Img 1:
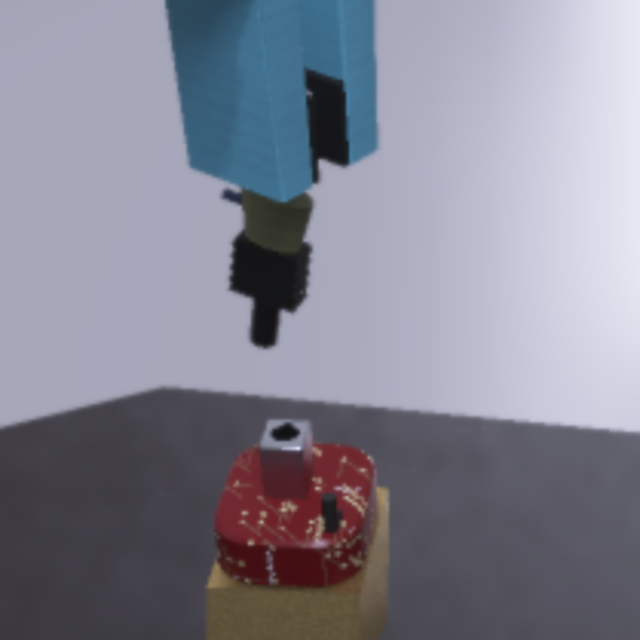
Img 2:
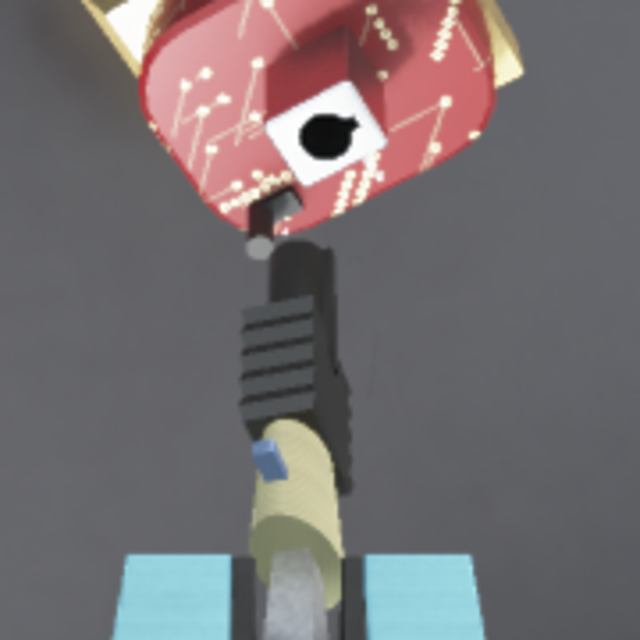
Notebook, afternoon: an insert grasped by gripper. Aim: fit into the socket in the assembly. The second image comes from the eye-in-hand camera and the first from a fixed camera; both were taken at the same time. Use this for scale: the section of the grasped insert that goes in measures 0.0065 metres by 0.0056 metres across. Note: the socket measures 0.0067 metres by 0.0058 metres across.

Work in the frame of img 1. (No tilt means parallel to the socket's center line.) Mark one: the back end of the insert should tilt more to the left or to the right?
left

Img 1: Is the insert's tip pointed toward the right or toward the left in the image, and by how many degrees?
Toward the left, 8.0°

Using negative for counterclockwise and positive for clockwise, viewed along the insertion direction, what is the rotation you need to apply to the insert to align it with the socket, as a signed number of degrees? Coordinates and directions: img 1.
-14.9°

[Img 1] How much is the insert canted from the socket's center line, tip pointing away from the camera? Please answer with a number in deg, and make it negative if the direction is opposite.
+7.6

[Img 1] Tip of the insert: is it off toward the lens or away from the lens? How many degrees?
Away from the lens, 7.6°

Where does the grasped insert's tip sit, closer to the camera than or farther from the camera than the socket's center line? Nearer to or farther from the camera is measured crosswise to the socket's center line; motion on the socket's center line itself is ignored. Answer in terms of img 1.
closer

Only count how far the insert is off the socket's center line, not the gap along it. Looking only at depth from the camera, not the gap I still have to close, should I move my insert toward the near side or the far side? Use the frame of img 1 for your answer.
Toward the far side.

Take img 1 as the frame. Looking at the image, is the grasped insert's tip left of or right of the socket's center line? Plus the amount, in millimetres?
left, 3 mm

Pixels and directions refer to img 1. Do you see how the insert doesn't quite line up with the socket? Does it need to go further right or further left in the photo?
It needs to go further right.
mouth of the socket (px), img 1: (284, 433)
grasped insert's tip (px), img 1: (263, 340)
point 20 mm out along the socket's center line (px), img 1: (277, 351)
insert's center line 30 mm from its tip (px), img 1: (274, 218)
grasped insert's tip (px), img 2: (297, 259)
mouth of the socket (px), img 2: (325, 137)
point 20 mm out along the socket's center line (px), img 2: (328, 242)
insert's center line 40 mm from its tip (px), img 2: (297, 602)
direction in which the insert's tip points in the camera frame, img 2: [0.00, -0.82, 0.57]
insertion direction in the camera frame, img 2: [0.00, -0.69, 0.72]
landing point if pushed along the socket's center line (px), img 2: (297, 131)
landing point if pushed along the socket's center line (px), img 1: (272, 438)

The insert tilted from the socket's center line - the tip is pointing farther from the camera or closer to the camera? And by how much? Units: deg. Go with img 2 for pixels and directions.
closer, 11.0°

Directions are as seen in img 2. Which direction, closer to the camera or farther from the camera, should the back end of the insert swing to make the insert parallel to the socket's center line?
closer
